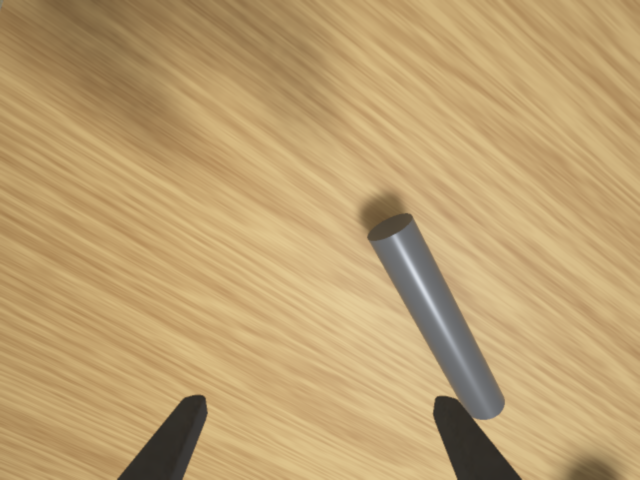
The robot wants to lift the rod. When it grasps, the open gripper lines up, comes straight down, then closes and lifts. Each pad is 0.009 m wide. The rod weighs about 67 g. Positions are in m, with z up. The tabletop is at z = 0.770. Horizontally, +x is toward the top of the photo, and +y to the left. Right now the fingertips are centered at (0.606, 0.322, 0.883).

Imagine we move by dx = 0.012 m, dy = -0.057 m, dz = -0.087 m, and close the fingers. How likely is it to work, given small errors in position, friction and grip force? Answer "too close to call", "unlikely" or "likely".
unlikely

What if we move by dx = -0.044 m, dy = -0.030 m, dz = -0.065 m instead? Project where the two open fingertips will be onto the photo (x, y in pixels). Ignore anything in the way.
(318, 370) and (442, 370)
